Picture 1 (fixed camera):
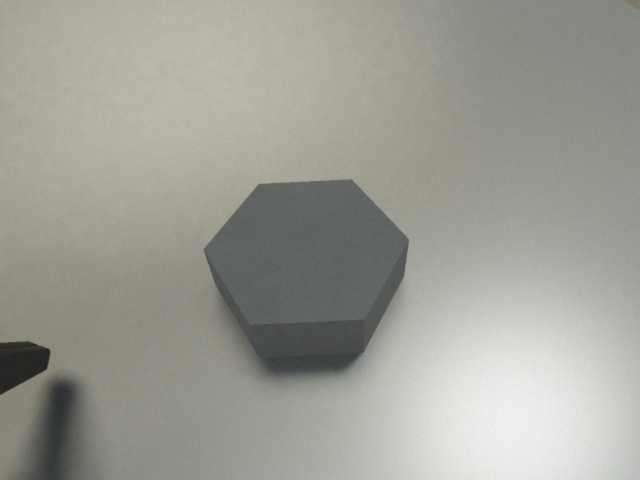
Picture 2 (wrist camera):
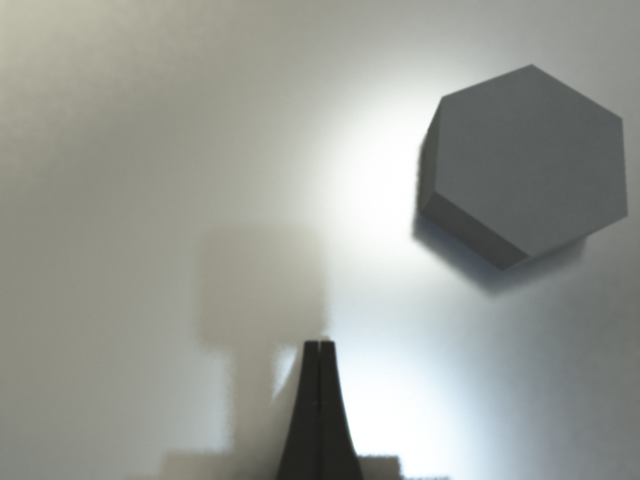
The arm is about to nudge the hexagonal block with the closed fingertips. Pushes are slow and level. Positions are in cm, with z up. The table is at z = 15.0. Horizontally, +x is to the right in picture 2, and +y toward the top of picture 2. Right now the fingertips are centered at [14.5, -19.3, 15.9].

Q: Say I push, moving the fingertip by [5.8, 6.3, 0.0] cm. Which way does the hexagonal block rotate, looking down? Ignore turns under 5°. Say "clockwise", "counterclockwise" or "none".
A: clockwise

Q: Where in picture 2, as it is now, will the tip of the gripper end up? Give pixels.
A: [500, 145]

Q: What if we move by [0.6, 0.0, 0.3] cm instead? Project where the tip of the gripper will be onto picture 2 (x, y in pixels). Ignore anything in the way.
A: [341, 346]
